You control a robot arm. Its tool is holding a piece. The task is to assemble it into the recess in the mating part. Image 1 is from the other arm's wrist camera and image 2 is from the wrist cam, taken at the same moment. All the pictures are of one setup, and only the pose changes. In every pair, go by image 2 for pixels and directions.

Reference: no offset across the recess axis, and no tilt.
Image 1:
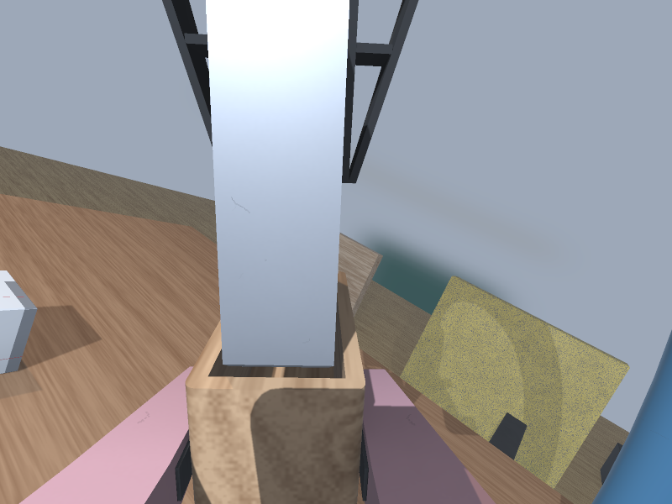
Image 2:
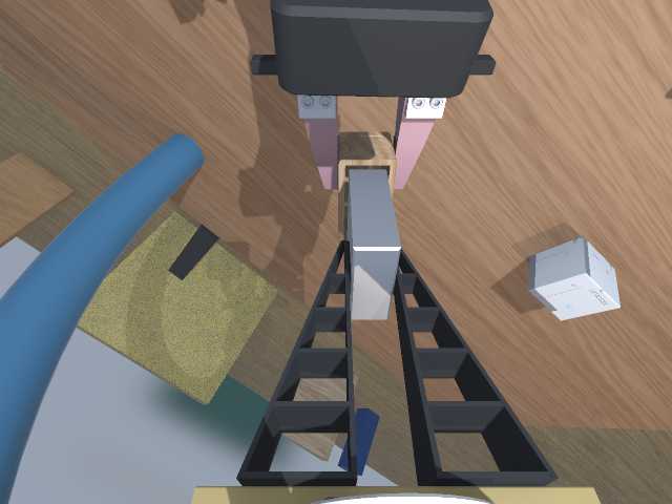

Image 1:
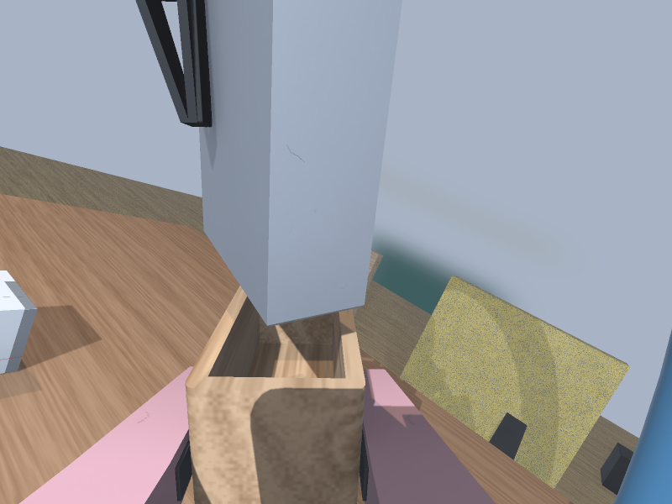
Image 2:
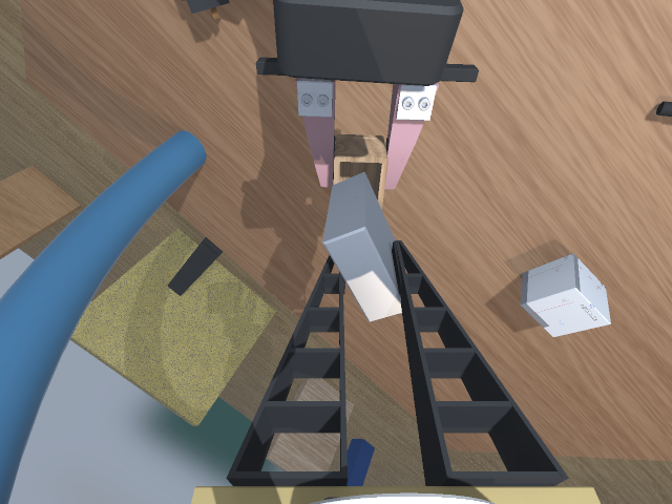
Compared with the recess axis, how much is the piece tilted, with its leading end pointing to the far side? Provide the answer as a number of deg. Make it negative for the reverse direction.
+6
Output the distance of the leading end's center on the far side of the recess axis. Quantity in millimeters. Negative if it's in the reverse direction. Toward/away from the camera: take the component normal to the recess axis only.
+0.9
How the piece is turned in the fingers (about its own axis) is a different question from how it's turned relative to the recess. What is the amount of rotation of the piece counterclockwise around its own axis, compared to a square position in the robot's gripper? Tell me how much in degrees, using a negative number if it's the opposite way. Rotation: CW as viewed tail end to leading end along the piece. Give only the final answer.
+26
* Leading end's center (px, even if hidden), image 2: x=366, y=215
